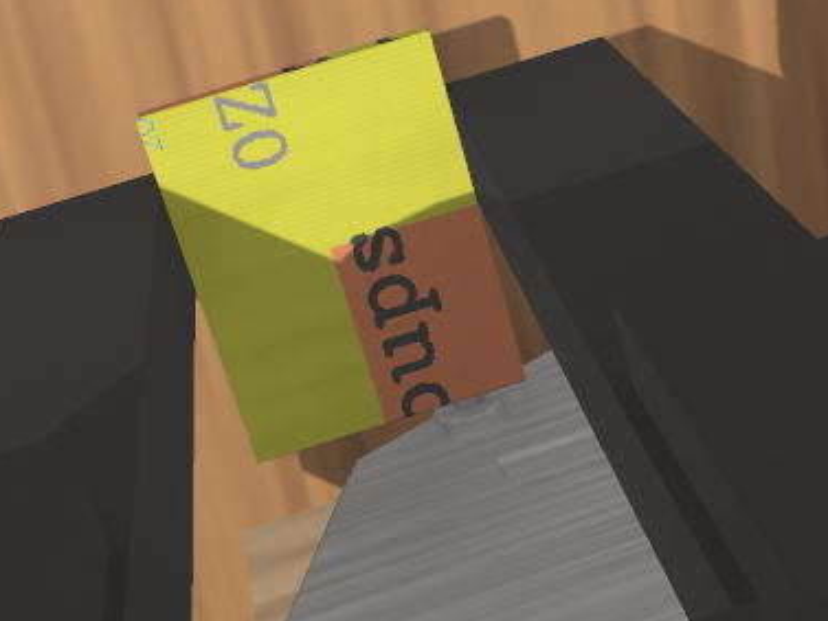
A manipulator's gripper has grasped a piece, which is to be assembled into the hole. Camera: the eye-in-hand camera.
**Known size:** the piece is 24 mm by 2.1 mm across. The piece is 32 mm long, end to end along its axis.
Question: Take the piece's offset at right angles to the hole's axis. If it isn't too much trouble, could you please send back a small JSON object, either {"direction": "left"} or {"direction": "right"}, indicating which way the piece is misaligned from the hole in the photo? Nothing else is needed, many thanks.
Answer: {"direction": "left"}
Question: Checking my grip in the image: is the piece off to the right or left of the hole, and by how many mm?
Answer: Left, 20.2 mm
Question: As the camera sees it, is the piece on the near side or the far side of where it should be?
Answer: the far side
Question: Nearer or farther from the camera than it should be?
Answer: farther
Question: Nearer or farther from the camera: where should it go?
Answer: nearer
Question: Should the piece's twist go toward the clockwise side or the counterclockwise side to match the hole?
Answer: counterclockwise
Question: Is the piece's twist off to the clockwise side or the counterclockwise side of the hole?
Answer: clockwise
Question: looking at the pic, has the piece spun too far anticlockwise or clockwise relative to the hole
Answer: clockwise
